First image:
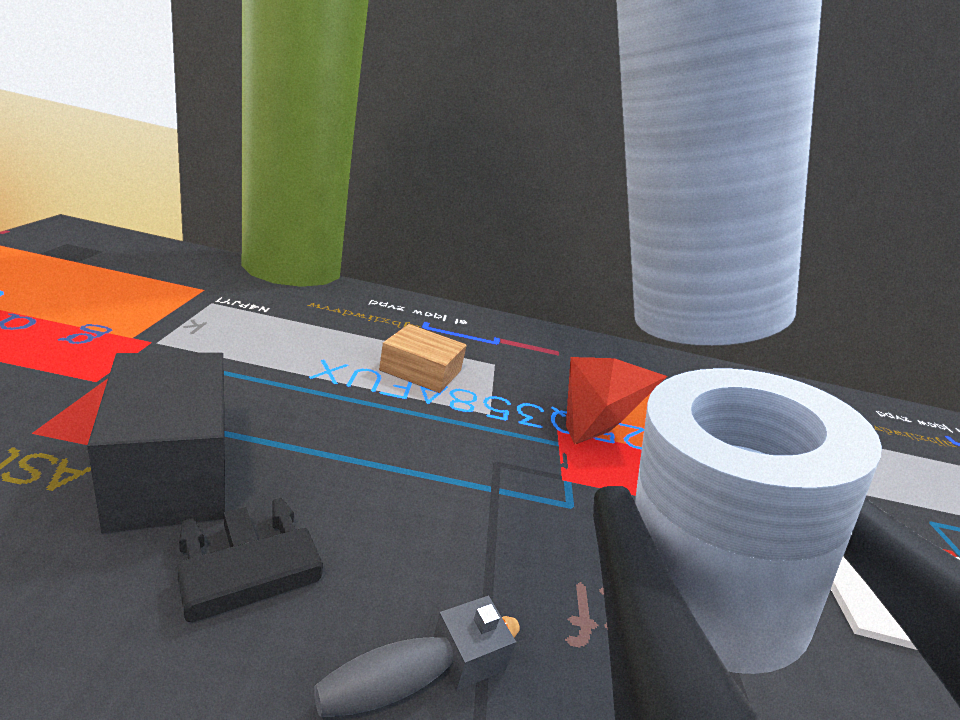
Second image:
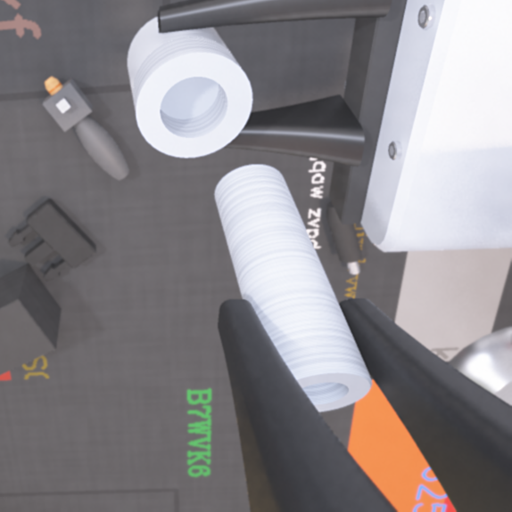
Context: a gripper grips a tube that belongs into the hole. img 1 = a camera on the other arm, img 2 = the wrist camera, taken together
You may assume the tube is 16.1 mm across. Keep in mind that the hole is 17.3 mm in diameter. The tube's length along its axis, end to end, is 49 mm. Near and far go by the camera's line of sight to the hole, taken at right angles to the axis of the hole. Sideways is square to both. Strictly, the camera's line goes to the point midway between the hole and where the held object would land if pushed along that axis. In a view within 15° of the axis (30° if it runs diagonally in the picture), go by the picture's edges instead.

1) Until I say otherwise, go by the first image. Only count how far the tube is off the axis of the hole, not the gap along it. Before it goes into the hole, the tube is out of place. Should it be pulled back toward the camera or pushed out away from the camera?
Pushed out
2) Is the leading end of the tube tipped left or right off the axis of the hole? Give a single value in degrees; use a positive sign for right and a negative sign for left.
8
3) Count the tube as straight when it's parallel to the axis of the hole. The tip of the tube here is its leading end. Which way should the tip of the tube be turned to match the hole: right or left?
Left
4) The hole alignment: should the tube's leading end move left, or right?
right
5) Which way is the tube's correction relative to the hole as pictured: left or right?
Right
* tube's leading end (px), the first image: [710, 312]
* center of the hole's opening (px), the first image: [756, 417]
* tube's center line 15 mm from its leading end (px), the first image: [712, 170]
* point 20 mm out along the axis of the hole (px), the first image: [788, 282]
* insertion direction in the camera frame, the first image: [0.03, 0.89, 0.46]
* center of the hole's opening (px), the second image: [193, 108]
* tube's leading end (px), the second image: [249, 190]
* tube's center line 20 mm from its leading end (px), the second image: [272, 257]
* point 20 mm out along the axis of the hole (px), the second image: [209, 147]
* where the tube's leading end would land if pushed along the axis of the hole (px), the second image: [229, 147]
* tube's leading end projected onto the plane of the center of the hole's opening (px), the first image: [684, 460]
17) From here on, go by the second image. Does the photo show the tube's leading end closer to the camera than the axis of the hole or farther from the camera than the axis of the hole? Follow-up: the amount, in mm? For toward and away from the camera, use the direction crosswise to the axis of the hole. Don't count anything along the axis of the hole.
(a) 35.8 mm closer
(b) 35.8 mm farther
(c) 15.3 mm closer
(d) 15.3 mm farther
d
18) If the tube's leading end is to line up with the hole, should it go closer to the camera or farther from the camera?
closer
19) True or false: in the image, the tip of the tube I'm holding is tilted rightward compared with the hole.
True
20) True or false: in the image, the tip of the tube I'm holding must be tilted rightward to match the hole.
False
